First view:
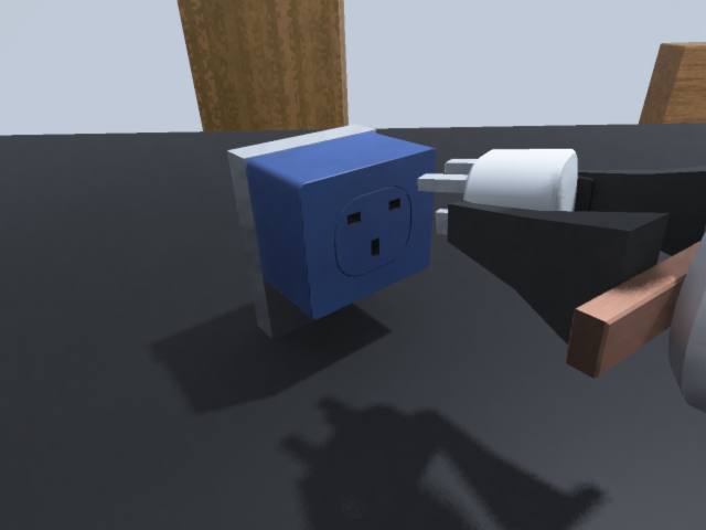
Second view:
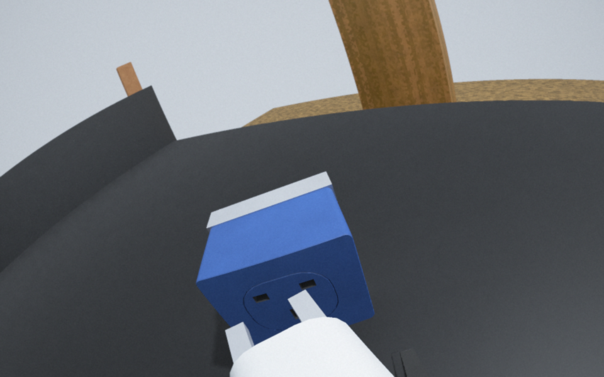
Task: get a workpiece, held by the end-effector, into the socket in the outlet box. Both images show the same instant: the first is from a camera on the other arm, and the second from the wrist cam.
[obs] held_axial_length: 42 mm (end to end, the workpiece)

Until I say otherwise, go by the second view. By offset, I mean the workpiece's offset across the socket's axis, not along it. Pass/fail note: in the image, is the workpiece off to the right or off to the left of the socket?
Off to the left
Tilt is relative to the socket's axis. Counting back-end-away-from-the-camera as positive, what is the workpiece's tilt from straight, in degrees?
-13 degrees
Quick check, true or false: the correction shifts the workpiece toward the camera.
False
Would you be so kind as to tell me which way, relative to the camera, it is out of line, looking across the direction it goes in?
Toward the camera
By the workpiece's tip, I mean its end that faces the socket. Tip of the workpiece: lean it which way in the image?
Right
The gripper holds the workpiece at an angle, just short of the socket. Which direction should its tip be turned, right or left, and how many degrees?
Right, 16 degrees
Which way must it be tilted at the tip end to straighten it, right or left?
right
